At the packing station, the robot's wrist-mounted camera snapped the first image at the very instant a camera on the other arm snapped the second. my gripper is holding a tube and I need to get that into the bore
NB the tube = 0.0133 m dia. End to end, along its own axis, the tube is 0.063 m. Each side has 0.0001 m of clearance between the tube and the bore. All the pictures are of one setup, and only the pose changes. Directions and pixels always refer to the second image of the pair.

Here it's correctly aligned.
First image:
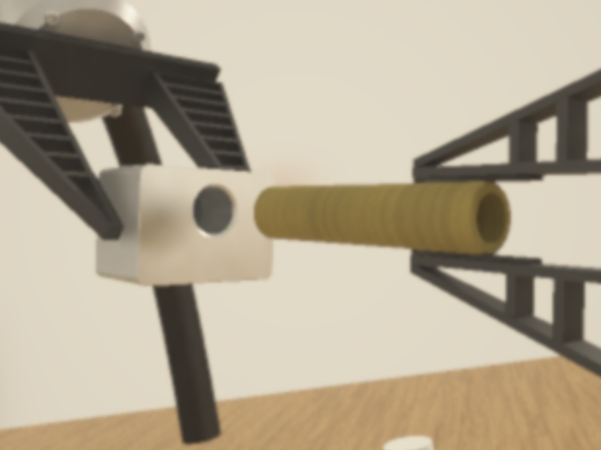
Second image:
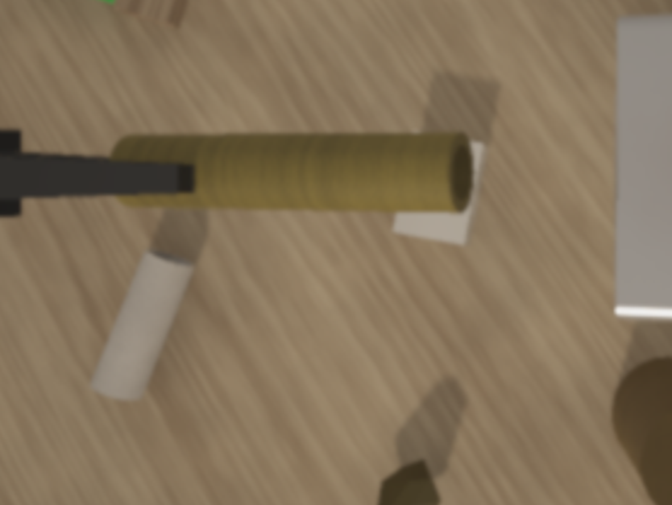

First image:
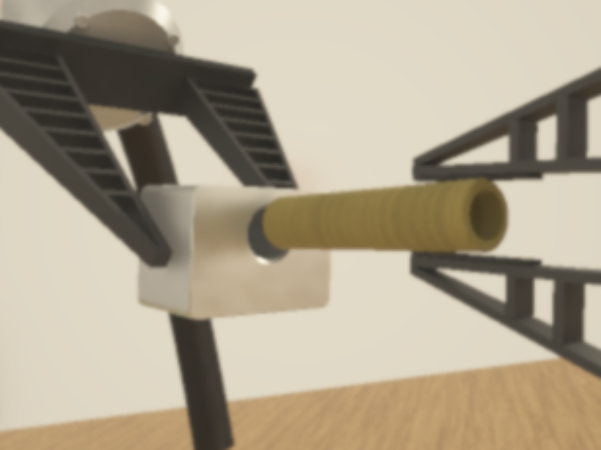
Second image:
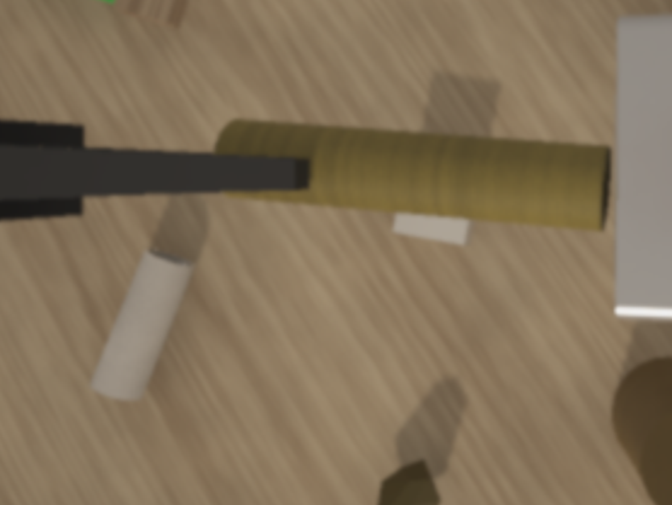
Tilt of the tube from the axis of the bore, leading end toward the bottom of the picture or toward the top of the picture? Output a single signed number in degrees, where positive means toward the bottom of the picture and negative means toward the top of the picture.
4

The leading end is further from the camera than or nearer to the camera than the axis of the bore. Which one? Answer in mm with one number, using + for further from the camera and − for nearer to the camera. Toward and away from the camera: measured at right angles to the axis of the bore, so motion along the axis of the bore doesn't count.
-2.9

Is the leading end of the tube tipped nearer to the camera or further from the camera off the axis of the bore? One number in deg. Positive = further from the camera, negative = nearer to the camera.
3

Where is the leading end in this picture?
(606,188)

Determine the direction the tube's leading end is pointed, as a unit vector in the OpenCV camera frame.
[0.98, 0.08, -0.18]

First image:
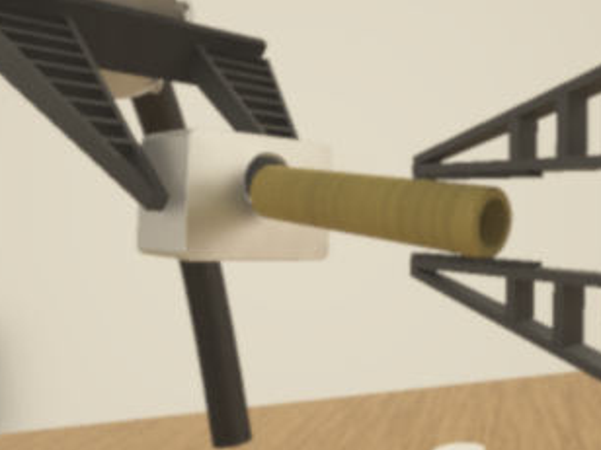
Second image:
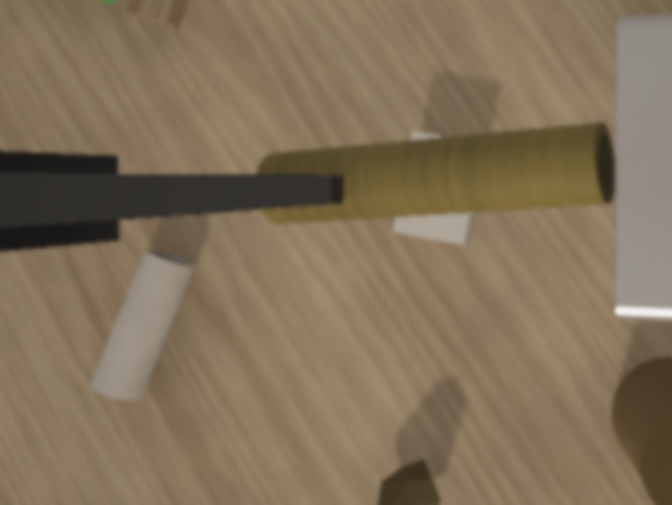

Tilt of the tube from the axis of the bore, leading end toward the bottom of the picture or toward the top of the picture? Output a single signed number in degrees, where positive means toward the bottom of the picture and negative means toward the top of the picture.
-4

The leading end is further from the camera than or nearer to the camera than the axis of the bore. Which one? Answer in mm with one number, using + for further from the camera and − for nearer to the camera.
2.7

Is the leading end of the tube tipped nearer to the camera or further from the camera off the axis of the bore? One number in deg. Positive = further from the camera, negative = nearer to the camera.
-5

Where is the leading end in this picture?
(605,163)

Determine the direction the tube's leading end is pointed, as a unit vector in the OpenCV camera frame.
[0.94, -0.07, -0.32]

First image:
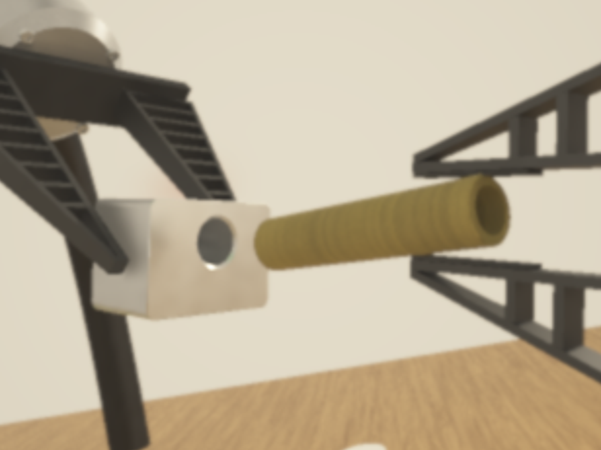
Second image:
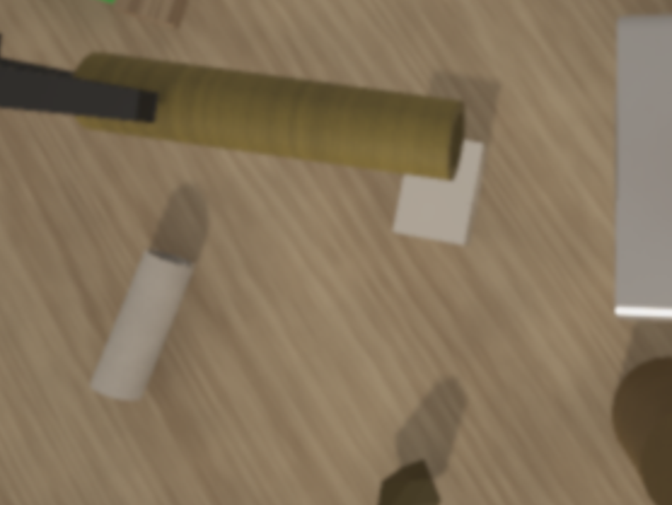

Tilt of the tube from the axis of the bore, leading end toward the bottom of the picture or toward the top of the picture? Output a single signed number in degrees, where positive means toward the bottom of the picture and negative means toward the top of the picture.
8

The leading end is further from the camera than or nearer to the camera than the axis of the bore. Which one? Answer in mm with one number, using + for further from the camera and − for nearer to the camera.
-0.7

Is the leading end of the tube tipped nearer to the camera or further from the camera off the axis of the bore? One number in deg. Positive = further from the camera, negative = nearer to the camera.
9

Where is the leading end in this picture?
(457,140)

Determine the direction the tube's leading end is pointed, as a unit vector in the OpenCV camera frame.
[0.99, 0.14, -0.08]

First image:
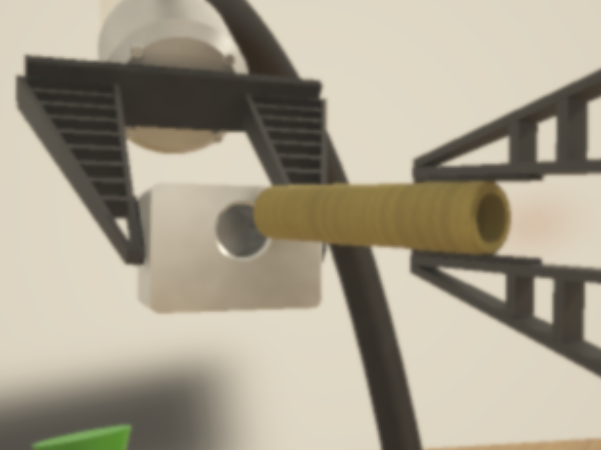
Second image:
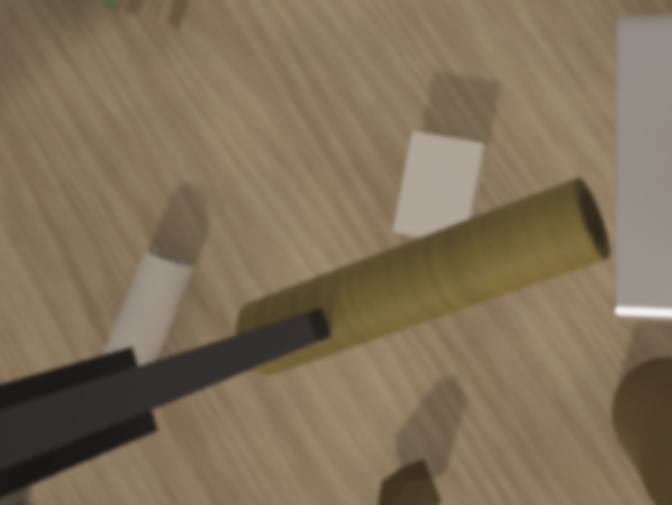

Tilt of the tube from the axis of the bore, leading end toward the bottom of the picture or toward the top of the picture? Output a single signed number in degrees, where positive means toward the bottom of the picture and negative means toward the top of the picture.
-21

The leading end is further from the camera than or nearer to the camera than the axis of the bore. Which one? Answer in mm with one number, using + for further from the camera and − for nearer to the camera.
-4.2

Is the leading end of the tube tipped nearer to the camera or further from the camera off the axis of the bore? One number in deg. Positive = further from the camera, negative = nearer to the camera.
-4

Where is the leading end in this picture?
(592,218)

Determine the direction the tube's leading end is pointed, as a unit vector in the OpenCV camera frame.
[0.90, -0.35, -0.28]
